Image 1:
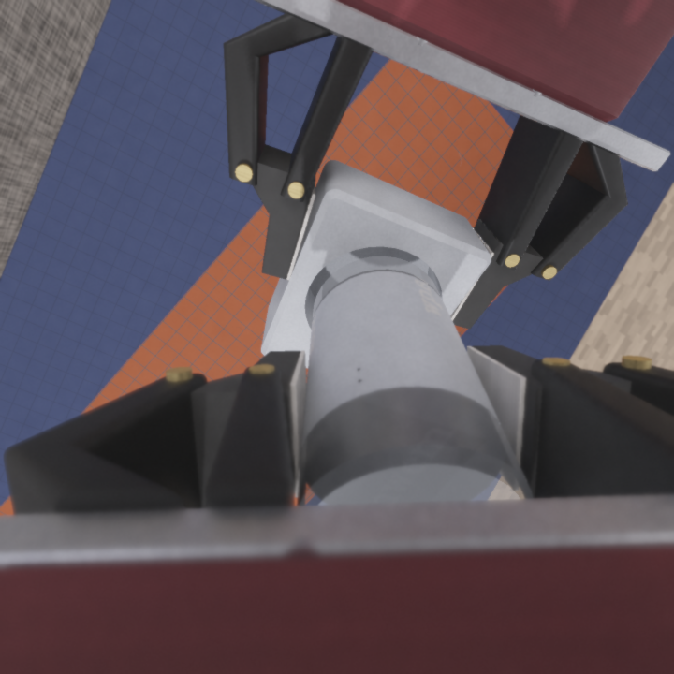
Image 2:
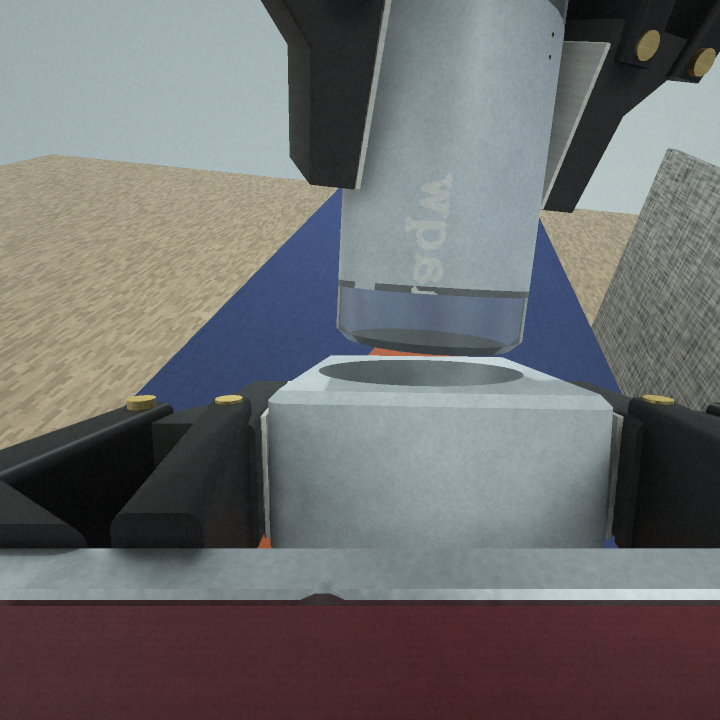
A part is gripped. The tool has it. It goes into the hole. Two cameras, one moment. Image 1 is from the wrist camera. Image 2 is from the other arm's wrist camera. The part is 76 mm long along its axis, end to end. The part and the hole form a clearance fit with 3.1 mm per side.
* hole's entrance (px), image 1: (373,308)
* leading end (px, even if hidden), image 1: (376,313)
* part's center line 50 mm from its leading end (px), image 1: (395,424)
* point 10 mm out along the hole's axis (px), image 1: (376,326)
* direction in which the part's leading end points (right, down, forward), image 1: [-0.01, -0.56, 0.83]
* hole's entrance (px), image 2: (418,370)
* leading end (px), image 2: (425,339)
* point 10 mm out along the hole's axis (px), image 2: (418,328)
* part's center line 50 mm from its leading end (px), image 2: (446,105)
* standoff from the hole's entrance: 8 mm
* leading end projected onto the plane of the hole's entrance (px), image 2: (425,371)
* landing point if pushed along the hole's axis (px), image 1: (374,300)
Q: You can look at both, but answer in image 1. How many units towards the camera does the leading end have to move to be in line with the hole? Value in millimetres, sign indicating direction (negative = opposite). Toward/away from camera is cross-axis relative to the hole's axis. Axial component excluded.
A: -4
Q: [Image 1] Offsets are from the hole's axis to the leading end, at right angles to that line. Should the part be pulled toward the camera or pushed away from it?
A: pushed
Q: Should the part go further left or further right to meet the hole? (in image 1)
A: left
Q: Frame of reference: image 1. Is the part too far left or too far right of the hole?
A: right
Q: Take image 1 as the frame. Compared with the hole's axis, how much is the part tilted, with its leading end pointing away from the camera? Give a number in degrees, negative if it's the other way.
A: 6.4
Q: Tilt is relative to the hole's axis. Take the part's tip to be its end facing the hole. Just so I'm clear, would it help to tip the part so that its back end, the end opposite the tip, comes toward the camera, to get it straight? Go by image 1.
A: No
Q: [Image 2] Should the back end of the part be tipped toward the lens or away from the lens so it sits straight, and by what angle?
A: Away from the lens, 5.1°
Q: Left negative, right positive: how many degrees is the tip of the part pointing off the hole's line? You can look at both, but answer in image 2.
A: -3.9°
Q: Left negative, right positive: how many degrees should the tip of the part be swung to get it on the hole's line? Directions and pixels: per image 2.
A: 3.9°
